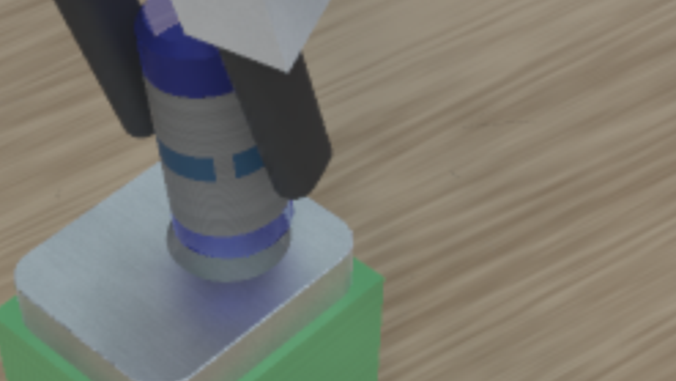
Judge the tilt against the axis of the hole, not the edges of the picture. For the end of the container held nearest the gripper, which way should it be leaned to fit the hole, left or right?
right
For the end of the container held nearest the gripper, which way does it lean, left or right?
left
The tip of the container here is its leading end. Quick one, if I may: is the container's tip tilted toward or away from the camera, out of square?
Toward
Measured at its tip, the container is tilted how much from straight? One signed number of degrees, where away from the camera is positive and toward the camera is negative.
-3°
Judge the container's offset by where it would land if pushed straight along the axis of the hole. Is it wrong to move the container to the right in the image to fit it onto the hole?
Yes
